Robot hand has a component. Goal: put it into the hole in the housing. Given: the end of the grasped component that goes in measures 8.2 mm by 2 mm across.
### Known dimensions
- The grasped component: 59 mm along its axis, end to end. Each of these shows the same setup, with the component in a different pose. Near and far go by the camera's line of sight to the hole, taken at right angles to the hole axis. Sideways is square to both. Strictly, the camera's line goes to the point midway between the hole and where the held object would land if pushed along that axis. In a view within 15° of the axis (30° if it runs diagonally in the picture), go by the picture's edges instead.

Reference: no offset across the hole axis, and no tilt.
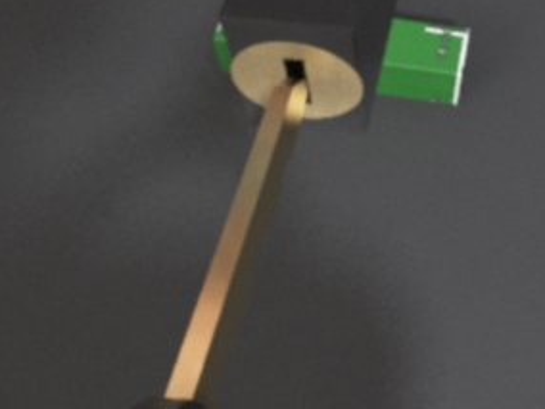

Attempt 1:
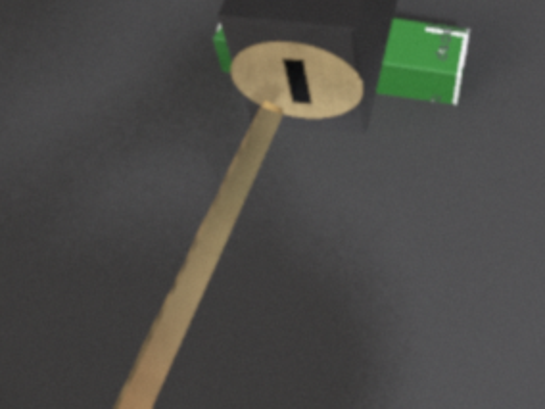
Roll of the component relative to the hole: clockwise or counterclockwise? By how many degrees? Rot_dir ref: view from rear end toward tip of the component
clockwise, 25 degrees

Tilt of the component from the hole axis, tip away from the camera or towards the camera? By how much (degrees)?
away, 7 degrees

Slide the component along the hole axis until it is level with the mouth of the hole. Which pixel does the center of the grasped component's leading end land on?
(284, 68)

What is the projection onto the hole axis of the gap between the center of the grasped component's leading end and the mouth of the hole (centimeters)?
0.5 cm

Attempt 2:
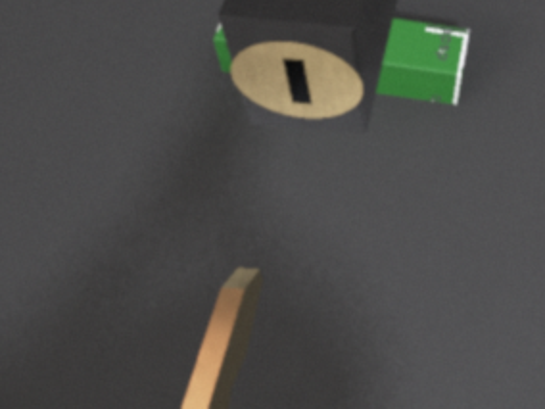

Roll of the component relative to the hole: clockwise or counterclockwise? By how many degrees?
0 degrees

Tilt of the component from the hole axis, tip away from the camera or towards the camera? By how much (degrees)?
away, 1 degree

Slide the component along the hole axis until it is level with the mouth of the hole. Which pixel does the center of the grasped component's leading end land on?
(302, 105)

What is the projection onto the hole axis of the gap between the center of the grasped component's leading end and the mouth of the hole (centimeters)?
1.9 cm

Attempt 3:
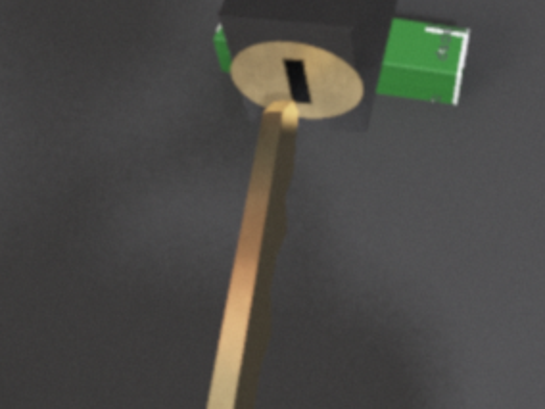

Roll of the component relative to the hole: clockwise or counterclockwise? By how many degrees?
counterclockwise, 5 degrees

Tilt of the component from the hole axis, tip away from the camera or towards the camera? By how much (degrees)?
0 degrees

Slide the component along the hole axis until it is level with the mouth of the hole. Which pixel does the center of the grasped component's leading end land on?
(292, 89)

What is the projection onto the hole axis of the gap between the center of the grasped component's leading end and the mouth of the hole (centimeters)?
0.2 cm

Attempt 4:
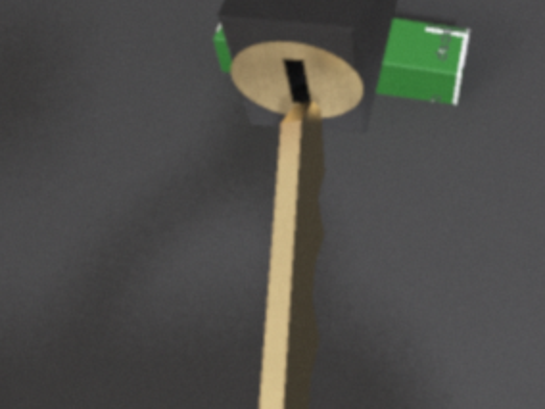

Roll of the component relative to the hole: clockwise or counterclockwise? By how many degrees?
counterclockwise, 13 degrees

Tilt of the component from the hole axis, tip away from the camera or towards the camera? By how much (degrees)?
towards, 10 degrees

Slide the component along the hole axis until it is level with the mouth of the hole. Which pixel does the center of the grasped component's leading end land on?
(316, 81)

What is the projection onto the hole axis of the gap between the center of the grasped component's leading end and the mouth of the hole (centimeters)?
0.3 cm

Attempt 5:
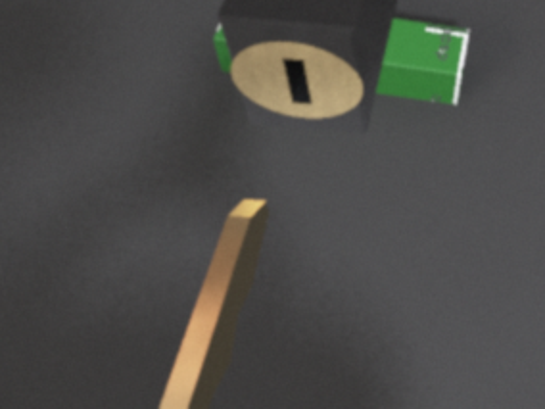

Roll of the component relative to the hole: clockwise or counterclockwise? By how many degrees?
0 degrees

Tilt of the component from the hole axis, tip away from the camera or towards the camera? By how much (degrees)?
0 degrees

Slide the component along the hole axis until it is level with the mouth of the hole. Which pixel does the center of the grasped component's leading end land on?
(297, 81)

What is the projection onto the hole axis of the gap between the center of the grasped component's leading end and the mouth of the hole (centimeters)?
1.5 cm

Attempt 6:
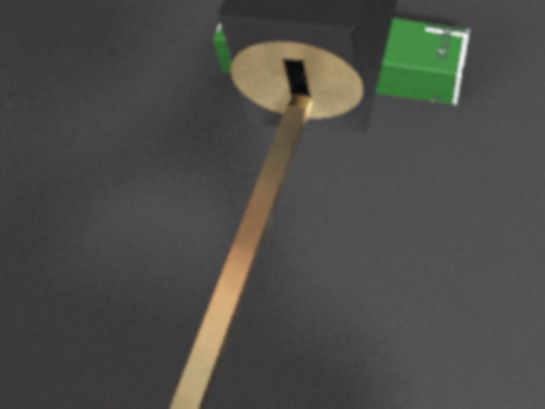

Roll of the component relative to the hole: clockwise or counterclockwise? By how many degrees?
clockwise, 12 degrees

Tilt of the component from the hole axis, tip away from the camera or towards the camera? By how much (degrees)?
towards, 3 degrees

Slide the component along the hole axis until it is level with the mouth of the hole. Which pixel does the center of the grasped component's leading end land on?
(306, 88)

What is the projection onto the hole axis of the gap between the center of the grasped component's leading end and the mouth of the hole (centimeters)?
0.2 cm
